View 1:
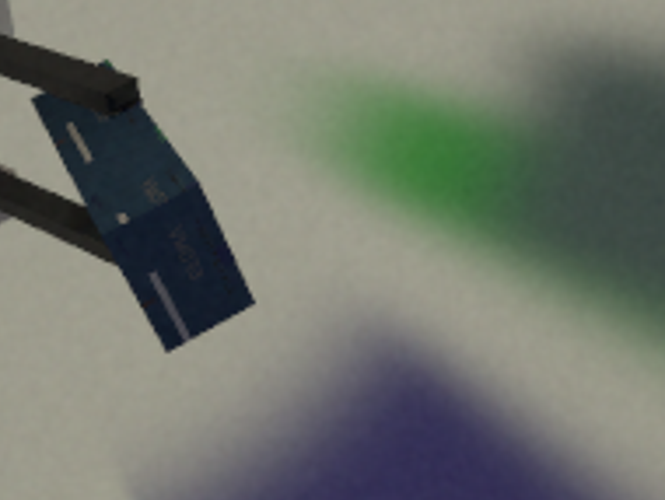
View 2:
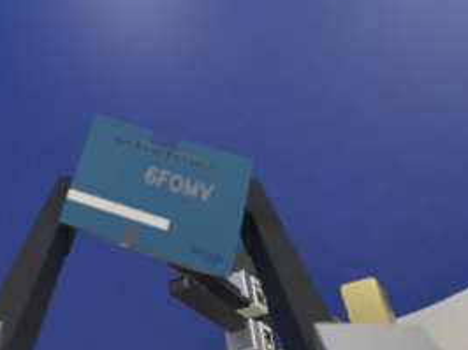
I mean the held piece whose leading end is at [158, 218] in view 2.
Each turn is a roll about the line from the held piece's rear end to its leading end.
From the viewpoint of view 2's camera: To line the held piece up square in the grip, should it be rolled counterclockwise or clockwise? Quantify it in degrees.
counterclockwise, 16 degrees

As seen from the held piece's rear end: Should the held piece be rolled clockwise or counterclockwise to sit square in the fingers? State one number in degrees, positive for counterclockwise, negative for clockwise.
+16

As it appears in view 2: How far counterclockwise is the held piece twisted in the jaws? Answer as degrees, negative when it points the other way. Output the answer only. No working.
-16
